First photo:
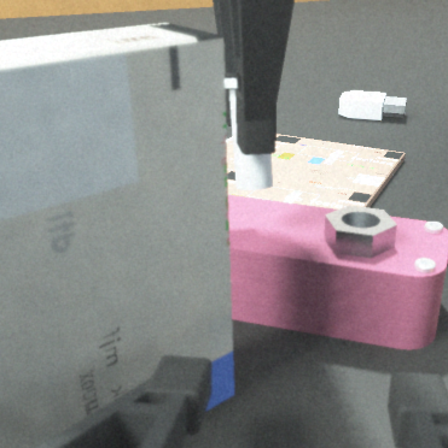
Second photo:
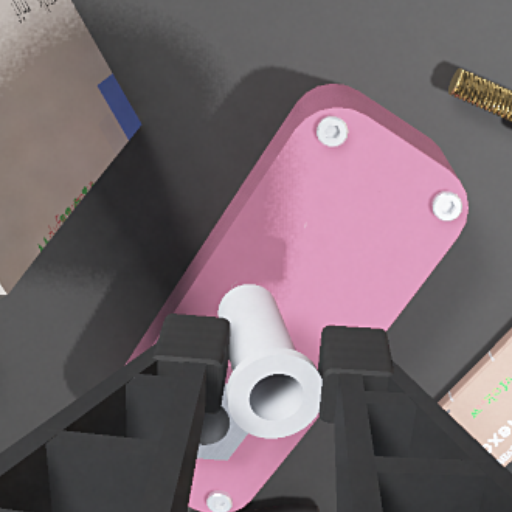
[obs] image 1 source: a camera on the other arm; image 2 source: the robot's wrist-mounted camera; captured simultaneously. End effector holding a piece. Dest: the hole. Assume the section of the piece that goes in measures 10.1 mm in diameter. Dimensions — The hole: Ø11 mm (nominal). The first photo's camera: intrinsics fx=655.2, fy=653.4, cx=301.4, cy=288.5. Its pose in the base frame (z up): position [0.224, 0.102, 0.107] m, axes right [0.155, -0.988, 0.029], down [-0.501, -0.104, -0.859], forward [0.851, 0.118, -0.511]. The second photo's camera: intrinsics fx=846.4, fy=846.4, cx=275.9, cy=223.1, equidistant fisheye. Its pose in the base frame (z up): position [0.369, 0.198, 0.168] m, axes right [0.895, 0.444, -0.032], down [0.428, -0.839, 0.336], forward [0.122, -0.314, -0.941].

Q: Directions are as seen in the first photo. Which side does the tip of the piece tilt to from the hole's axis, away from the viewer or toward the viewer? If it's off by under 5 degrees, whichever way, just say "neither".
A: Toward
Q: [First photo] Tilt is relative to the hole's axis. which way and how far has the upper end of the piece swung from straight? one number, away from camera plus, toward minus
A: +11°
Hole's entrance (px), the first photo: (360, 219)
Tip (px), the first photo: (254, 186)
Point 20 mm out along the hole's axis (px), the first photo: (366, 150)
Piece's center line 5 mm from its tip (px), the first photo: (253, 168)
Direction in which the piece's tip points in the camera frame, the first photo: [0.04, 0.94, 0.34]
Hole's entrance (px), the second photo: (201, 421)
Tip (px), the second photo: (247, 311)
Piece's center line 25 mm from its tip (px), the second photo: (272, 385)
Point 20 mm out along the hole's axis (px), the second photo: (189, 483)
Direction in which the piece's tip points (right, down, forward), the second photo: [-0.17, -0.33, 0.93]
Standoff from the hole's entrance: 9 mm
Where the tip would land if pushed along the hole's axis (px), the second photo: (250, 290)
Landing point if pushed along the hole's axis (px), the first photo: (255, 215)
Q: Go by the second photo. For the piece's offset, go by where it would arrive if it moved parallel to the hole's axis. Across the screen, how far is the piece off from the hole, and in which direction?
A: 5 mm to the right
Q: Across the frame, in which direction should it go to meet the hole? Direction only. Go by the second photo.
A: left
